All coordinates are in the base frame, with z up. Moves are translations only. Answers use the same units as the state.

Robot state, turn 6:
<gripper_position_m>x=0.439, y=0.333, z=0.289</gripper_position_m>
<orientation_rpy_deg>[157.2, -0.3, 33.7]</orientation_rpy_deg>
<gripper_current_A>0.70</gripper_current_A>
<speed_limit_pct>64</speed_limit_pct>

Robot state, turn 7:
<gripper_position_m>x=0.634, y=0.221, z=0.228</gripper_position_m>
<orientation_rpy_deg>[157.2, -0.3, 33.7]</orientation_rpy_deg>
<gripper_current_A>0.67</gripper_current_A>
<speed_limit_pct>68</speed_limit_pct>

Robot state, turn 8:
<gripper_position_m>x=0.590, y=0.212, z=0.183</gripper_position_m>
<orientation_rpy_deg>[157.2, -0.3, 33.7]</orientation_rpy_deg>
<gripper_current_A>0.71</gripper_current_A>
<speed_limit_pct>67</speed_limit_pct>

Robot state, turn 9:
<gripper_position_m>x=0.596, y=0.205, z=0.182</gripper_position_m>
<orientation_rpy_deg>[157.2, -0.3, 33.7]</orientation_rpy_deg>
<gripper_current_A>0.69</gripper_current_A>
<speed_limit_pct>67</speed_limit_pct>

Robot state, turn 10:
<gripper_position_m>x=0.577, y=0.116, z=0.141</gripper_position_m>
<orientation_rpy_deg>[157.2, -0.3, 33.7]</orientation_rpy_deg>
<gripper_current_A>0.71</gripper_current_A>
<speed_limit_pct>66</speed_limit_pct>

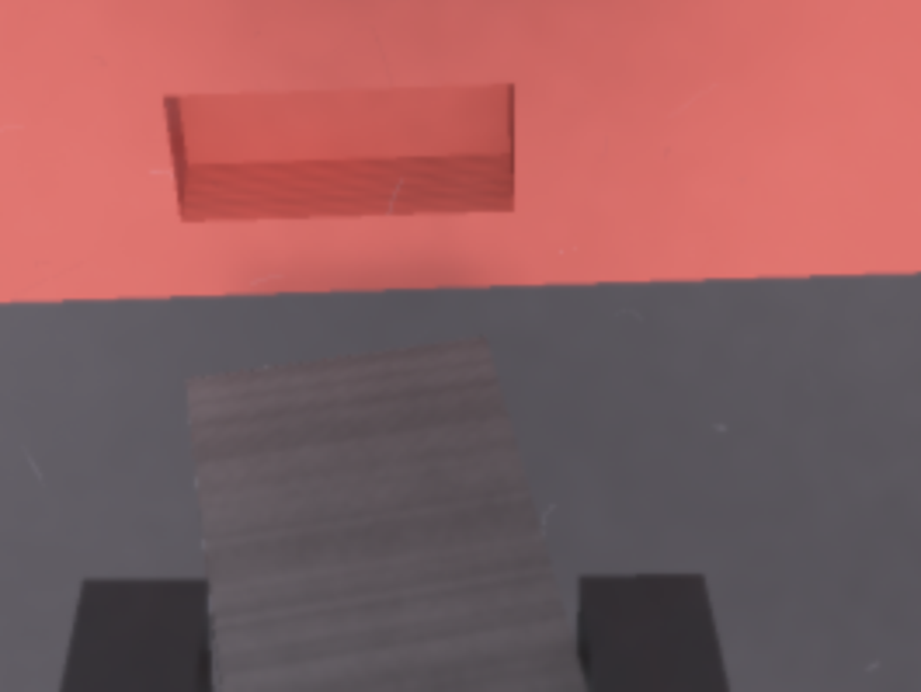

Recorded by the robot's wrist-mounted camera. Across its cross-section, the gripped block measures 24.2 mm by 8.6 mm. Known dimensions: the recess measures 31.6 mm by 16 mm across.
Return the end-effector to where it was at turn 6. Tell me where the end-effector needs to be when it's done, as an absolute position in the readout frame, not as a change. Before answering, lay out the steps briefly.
Now at x=0.577, y=0.116, z=0.141
Move by x=-0.138, y=0.217, z=0.148
x: 0.577 - 0.138 = 0.439
y: 0.116 + 0.217 = 0.333
z: 0.141 + 0.148 = 0.289
Answer: x=0.439, y=0.333, z=0.289

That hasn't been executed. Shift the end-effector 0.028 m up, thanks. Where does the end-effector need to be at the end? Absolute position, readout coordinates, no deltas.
x=0.577, y=0.116, z=0.169

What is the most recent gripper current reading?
0.71 A
